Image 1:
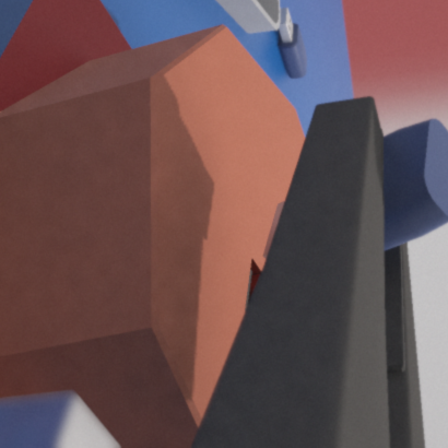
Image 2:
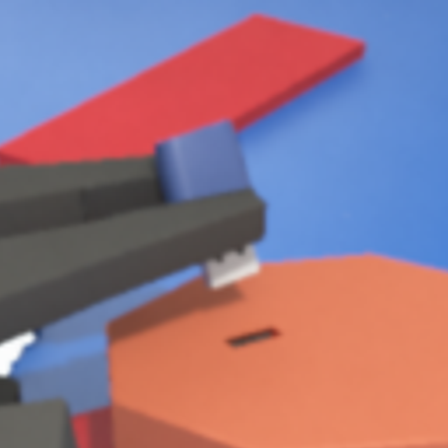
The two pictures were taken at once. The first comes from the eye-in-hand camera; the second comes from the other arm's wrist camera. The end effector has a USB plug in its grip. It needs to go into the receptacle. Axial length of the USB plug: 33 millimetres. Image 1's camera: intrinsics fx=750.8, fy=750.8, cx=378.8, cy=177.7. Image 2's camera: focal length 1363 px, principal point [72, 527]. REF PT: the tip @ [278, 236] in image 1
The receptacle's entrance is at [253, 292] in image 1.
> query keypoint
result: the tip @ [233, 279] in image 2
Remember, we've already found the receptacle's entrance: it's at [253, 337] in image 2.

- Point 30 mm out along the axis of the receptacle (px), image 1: [412, 260]
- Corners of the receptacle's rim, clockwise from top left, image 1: [251, 257], [262, 272], [255, 328], [244, 313]
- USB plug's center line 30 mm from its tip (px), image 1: [424, 175]
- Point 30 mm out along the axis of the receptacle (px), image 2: [251, 206]
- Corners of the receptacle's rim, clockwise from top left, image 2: [223, 340], [272, 327], [283, 334], [234, 348]
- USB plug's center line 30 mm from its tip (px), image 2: [195, 147]
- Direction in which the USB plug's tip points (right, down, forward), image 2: [0.30, 0.91, 0.27]
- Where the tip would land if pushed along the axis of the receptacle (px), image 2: [234, 318]
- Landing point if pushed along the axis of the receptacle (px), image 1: [227, 247]
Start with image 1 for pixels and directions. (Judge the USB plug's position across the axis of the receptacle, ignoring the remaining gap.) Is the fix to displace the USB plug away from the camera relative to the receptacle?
Yes
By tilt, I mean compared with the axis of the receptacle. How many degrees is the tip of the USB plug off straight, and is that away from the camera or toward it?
19°, away from the camera
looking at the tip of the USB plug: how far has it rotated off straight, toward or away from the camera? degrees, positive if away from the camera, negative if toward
+19°
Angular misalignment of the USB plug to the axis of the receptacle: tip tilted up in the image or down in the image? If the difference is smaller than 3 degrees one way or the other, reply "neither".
Down
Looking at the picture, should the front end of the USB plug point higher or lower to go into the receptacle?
higher
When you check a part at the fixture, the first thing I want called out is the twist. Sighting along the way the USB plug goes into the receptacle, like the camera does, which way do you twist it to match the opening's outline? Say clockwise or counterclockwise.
counterclockwise
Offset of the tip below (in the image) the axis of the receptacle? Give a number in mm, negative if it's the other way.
-9
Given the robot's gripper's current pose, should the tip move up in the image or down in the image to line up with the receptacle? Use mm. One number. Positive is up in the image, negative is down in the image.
-9
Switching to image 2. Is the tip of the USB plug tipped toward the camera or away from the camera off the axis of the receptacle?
Toward
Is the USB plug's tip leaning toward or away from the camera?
It's leaning toward the camera.
